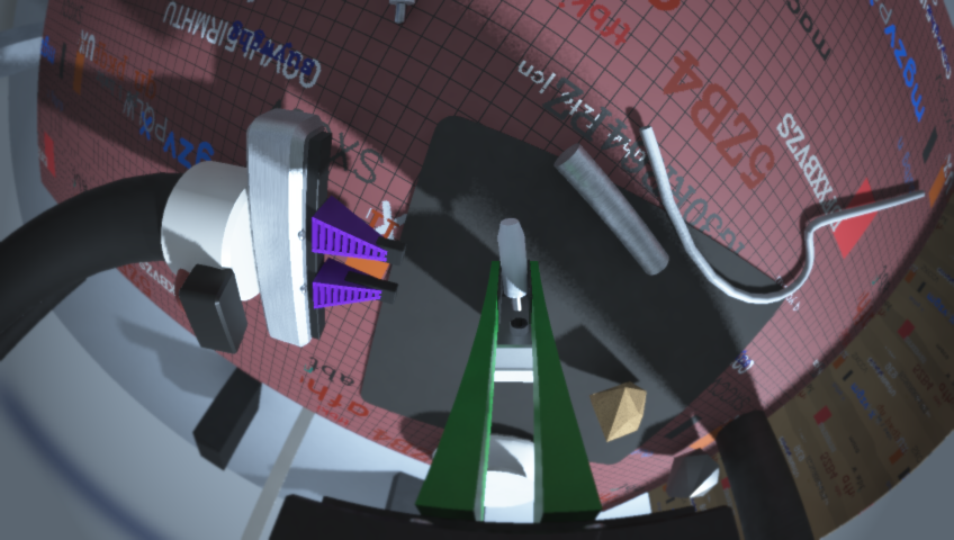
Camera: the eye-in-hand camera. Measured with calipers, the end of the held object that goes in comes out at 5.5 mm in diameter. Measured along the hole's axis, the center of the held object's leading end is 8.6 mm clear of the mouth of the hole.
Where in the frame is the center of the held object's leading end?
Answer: (517, 308)

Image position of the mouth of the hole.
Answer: (519, 323)

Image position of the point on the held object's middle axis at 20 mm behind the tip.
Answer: (514, 274)

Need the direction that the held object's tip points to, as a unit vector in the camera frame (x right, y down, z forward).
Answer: [0.14, 0.85, 0.50]

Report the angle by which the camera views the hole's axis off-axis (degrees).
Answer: 50°

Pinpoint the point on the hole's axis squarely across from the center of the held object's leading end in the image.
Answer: (519, 309)

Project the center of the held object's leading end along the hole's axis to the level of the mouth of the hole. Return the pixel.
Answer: (517, 321)

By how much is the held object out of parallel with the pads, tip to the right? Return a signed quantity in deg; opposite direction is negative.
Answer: 4

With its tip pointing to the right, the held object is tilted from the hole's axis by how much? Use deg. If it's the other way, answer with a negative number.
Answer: 4

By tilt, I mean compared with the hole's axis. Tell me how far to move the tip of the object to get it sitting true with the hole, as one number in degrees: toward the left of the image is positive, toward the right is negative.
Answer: 4°

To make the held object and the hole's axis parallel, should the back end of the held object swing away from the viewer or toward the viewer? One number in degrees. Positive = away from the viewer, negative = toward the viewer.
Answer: 0
